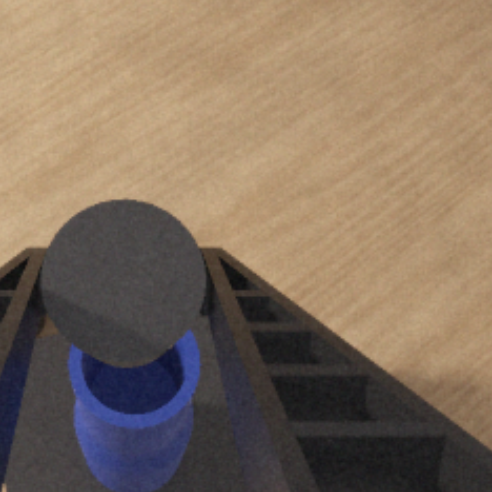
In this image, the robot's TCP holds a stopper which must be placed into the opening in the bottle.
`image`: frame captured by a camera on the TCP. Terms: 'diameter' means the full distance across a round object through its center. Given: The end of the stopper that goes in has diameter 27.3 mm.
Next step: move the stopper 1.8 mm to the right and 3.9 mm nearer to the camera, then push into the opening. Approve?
No. Tilt the stopper's back end 12° further from the camera, pivoting on its leading end. Then make that move, and push it straight in.
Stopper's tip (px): [127, 312]
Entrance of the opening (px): [134, 361]
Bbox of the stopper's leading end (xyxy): [73, 259, 181, 367]
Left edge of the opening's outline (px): [81, 361]
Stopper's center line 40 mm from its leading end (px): [123, 281]
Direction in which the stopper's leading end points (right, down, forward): [0.02, 0.24, 0.97]
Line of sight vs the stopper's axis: 8°
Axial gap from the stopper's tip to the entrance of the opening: 27.6 mm
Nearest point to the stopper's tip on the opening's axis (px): [134, 328]
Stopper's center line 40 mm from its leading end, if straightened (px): [125, 239]
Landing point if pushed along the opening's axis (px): [127, 347]
